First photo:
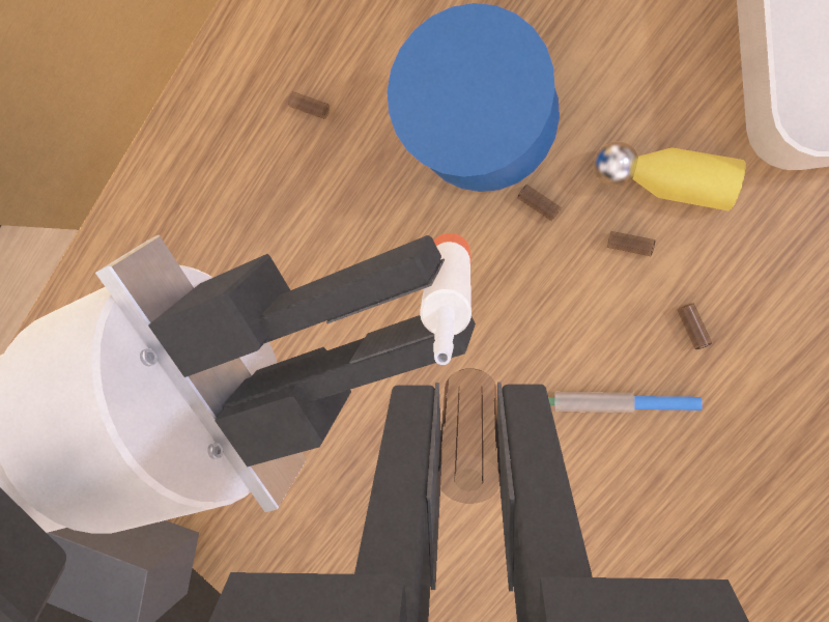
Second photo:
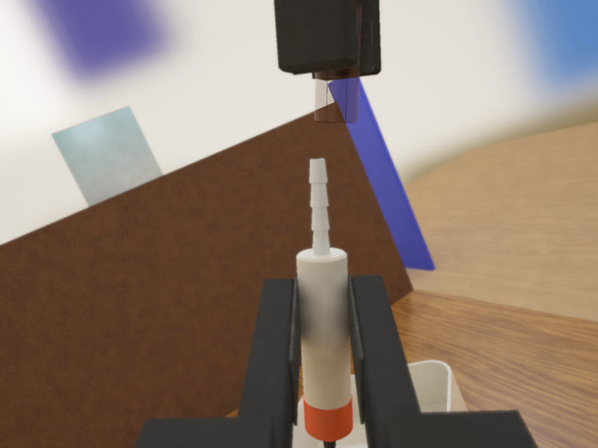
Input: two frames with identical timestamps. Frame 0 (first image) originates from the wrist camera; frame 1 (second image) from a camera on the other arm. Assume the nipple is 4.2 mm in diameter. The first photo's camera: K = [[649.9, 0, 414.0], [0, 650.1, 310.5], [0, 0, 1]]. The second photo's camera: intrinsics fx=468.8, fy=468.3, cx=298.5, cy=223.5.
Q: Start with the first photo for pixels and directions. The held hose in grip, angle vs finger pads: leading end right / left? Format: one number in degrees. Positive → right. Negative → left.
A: 1
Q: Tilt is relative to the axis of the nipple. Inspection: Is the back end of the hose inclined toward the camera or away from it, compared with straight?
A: The back end is inclined 4° away from the camera.
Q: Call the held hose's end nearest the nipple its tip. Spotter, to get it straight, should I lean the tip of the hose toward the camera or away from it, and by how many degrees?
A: Away from the camera, 4°
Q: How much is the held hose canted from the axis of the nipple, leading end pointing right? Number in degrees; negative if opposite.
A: 1
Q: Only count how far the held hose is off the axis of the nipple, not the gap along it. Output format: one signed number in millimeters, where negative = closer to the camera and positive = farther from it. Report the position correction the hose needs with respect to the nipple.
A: -2.4
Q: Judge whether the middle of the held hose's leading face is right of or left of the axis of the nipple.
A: right
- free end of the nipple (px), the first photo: (442, 357)
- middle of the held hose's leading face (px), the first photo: (470, 389)
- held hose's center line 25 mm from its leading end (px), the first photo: (468, 479)
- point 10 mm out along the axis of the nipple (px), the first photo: (440, 382)
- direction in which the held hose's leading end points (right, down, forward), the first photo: [0.09, -0.46, 0.88]
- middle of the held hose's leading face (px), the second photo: (335, 122)
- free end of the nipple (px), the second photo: (317, 159)
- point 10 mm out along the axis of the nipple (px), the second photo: (315, 114)
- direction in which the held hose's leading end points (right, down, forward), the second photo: [-0.01, 0.97, 0.24]
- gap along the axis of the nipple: 8.2 mm
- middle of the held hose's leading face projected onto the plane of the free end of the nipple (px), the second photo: (337, 157)
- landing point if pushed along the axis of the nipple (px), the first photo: (470, 369)
